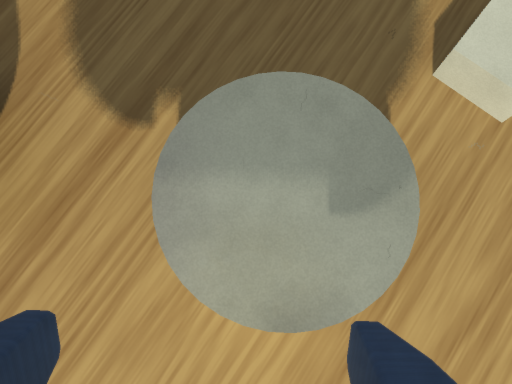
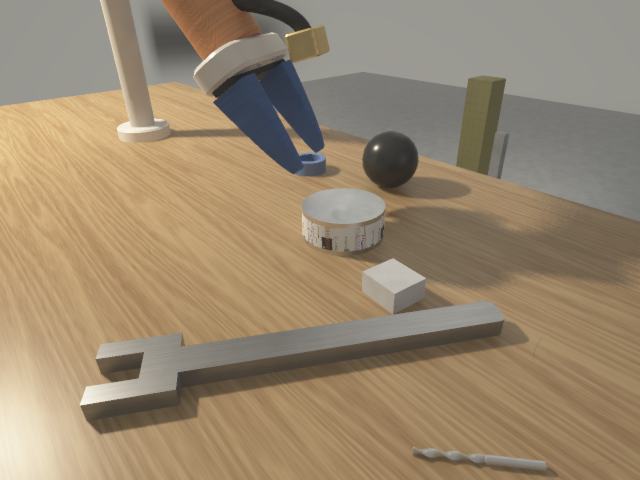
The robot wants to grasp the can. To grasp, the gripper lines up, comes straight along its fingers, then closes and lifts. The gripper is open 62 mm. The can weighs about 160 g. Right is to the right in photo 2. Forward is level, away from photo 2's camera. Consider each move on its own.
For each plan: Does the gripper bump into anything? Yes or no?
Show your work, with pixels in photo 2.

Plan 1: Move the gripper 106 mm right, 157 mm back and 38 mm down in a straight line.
Path of the gripper's tip: (310, 160) to (446, 274)
Height above the table: 72 mm to 33 mm
Nothing is in the way.
Answer: No

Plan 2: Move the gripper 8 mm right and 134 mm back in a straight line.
Path of the gripper's tip: (310, 160) to (317, 218)
Height above the table: 72 mm to 72 mm
Nothing is in the way.
Answer: No

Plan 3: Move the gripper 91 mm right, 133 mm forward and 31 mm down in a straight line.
Path of the gripper's tip: (310, 160) to (380, 147)
Height above the table: 72 mm to 41 mm
After 110 mm, a finger hits the ball at (369, 141).
Answer: Yes
